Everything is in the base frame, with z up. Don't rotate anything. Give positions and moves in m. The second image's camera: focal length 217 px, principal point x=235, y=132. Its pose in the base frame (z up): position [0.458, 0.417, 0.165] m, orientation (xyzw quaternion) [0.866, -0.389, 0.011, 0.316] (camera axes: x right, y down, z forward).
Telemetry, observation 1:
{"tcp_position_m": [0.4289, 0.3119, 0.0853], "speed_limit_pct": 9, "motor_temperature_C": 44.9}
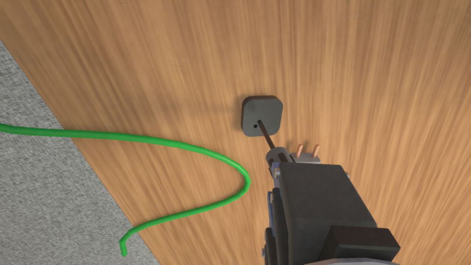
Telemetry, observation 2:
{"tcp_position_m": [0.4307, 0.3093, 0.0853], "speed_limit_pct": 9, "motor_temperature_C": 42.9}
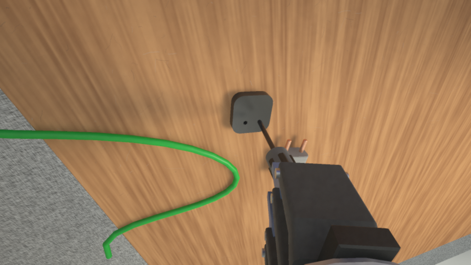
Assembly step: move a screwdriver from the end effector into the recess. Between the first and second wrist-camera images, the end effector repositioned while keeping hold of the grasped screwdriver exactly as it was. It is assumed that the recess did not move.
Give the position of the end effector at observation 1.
[0.4289, 0.3119, 0.0853]
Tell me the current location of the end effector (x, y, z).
[0.4307, 0.3093, 0.0853]
